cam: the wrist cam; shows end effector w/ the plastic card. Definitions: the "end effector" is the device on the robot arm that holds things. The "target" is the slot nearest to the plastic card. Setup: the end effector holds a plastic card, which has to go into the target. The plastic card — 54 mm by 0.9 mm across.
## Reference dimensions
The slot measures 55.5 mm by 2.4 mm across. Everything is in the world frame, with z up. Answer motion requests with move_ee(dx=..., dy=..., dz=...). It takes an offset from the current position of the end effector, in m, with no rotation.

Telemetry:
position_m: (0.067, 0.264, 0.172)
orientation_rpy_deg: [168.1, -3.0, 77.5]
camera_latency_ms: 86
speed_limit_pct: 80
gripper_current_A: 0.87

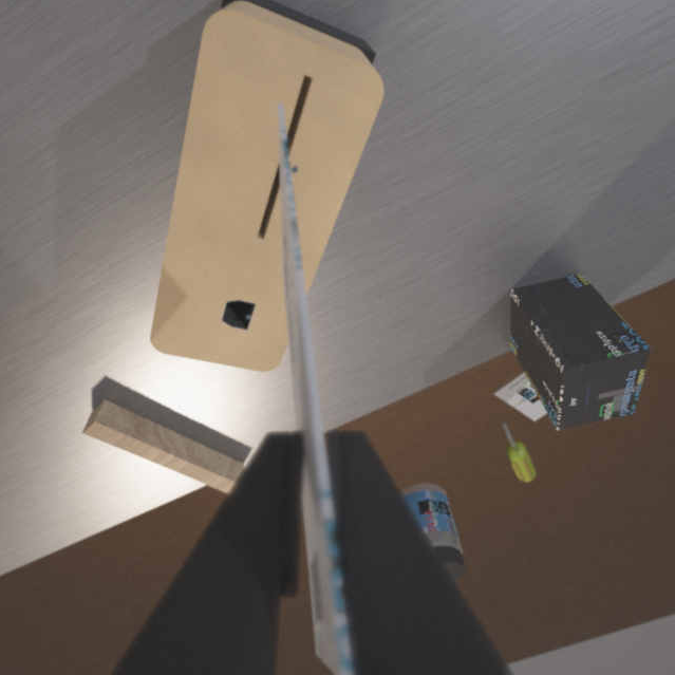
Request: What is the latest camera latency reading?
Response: 86 ms

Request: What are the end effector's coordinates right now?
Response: (0.067, 0.264, 0.172)

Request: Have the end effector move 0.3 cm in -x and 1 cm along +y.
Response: move_ee(dx=-0.003, dy=0.010, dz=0.000)
